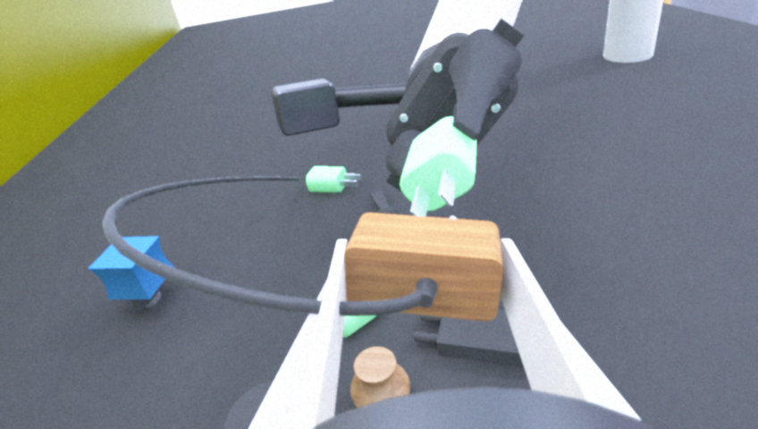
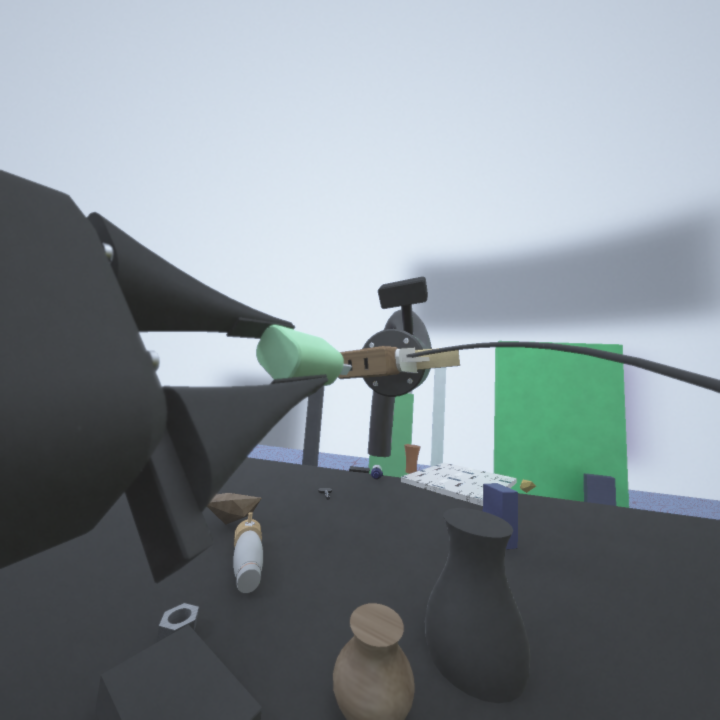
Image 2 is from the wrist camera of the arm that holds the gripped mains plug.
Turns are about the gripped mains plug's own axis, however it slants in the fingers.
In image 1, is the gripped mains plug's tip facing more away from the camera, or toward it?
Toward

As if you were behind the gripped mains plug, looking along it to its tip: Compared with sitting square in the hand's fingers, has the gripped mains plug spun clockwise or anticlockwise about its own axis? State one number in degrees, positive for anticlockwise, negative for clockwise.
18

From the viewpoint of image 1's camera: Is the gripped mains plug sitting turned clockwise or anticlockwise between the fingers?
Clockwise

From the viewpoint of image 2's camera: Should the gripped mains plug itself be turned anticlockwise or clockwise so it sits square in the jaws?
Clockwise
